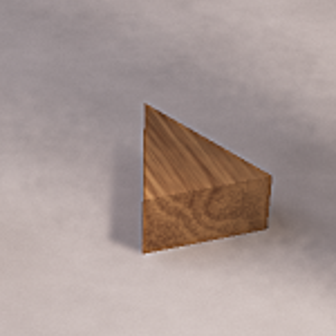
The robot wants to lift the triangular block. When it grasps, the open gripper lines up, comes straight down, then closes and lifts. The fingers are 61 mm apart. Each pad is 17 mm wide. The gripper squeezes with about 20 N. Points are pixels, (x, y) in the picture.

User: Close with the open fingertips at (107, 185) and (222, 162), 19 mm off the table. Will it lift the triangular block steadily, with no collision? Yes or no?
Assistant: Yes
